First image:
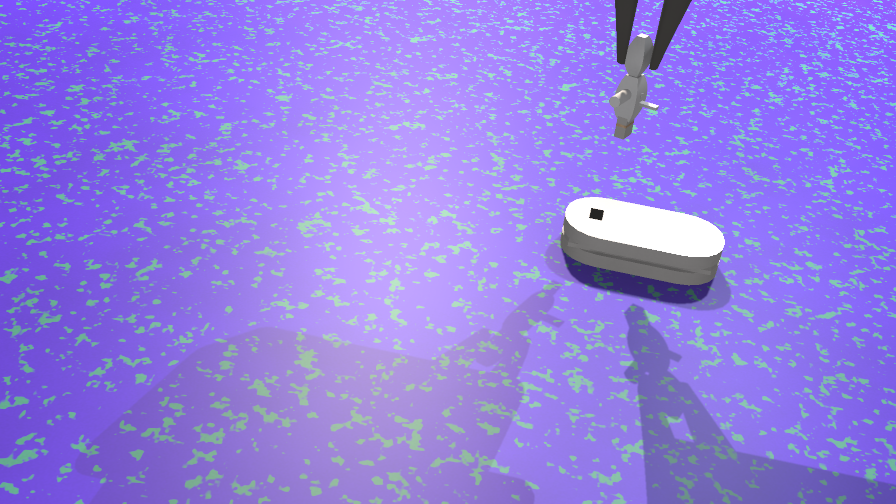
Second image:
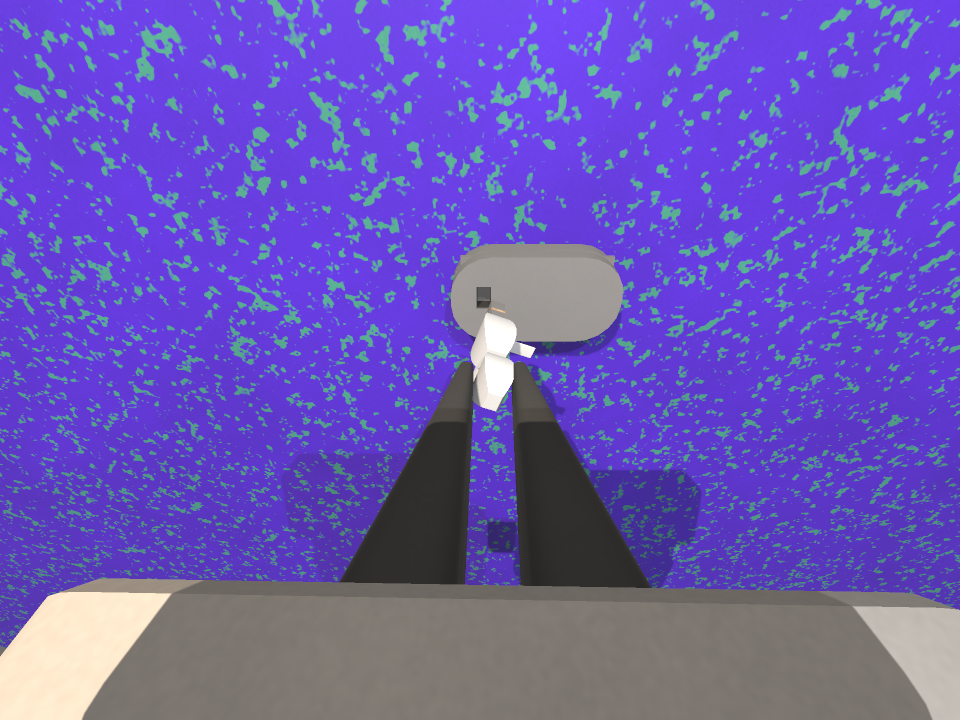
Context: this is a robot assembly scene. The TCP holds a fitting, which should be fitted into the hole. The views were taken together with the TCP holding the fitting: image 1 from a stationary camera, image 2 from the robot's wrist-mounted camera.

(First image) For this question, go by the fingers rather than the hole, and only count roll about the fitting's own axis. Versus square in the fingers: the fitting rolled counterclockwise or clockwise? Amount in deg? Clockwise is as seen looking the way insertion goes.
clockwise, 20 degrees
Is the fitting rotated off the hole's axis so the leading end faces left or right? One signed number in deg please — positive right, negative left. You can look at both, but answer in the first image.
0
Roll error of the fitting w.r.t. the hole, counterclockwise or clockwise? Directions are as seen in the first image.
clockwise
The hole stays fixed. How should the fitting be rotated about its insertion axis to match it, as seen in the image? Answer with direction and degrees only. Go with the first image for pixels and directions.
counterclockwise 20 degrees
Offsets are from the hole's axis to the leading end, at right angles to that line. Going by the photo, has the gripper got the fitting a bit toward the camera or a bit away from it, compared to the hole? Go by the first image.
A bit away from the camera, 10.4 mm.
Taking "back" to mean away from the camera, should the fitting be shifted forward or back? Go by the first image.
forward
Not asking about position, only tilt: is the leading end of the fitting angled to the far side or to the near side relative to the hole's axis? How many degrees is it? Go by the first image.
near side, 1 degree
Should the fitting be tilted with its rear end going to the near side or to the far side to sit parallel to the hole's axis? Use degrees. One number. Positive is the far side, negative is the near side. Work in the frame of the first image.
-1
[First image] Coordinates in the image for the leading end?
(622, 135)
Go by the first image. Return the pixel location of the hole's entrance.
(596, 214)
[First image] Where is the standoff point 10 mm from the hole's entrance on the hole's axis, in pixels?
(601, 190)
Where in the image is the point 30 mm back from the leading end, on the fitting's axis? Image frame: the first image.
(638, 57)
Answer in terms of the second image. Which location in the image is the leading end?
(493, 312)
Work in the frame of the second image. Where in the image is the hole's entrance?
(483, 297)
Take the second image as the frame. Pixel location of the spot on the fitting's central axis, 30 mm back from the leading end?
(492, 378)
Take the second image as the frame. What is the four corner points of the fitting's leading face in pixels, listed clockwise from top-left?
(491, 299), (505, 303), (495, 325), (482, 321)
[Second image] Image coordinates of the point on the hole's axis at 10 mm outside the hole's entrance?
(483, 312)
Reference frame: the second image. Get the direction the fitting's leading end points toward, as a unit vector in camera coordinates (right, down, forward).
[0.03, -0.57, 0.82]
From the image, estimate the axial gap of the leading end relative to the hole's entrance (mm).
28.5 mm
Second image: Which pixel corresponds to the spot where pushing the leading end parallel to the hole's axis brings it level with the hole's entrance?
(493, 269)
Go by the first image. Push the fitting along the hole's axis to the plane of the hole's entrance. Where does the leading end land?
(608, 203)
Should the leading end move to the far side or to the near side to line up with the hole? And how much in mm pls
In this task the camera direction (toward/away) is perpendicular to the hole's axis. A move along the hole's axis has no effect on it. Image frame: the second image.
far side, 10.5 mm
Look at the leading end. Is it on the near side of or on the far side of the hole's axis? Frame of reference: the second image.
near side
